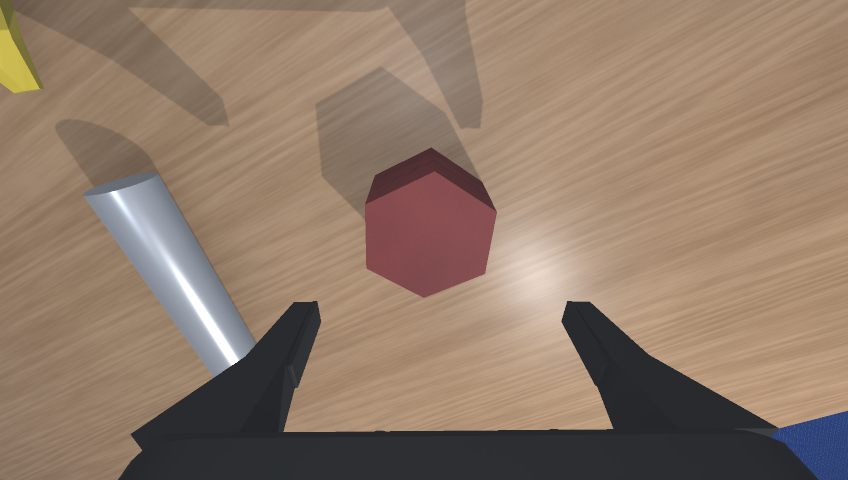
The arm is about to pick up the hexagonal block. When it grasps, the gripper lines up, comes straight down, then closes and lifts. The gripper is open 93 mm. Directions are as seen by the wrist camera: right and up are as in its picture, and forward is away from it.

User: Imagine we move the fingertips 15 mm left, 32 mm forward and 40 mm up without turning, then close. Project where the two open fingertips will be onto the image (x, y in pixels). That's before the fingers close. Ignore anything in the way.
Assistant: (309, 212) and (504, 213)

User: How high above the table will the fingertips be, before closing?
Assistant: 18 mm

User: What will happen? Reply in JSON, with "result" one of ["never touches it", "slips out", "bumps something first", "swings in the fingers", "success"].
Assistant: {"result": "success"}

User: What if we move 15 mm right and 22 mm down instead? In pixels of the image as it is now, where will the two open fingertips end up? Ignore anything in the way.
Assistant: (359, 368) and (603, 367)

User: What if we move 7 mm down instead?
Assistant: (319, 329) and (563, 328)

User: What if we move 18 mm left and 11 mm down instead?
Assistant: (273, 339) and (517, 339)

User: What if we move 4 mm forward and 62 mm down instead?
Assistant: (322, 468) and (559, 465)

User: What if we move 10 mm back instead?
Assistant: (309, 317) and (574, 317)

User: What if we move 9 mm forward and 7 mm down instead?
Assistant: (327, 323) and (555, 323)
